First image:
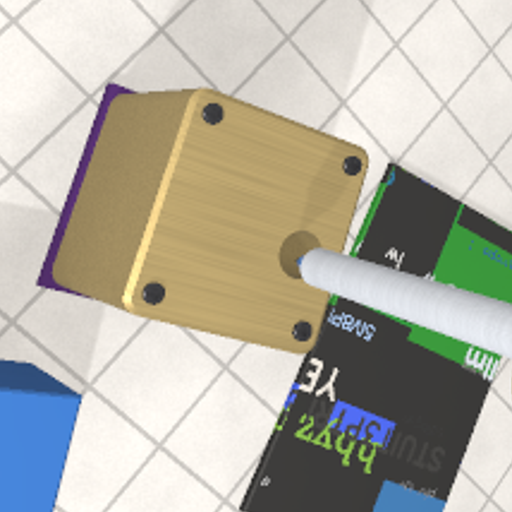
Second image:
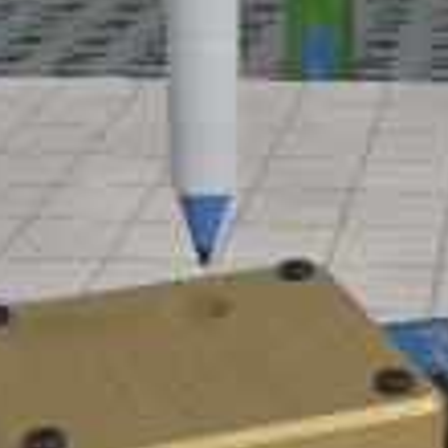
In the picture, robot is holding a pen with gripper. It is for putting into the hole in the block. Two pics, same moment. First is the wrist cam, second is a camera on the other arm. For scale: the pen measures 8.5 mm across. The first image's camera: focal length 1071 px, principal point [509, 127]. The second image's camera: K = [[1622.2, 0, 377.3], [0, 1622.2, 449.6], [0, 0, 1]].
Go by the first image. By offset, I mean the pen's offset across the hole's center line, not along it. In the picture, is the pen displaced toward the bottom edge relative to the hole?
Yes

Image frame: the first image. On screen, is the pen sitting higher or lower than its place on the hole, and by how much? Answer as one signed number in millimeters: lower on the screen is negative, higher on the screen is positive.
-1.4 mm

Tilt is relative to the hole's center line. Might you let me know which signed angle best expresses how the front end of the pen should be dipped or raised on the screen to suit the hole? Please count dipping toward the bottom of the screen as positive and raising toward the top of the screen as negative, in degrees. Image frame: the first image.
+3°

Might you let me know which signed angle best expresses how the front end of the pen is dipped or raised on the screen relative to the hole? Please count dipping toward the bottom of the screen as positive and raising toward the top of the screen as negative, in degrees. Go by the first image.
-3°

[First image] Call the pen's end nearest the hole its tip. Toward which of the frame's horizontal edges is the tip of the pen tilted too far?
Toward the top edge

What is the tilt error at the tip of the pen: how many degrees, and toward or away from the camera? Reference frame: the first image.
2° away from the camera

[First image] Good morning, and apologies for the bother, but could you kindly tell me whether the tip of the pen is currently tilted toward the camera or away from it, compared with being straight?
Away

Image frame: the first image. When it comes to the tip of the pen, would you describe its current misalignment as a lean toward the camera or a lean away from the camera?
Away

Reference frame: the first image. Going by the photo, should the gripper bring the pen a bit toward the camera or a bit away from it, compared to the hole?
A bit away from the camera, 4.5 mm.
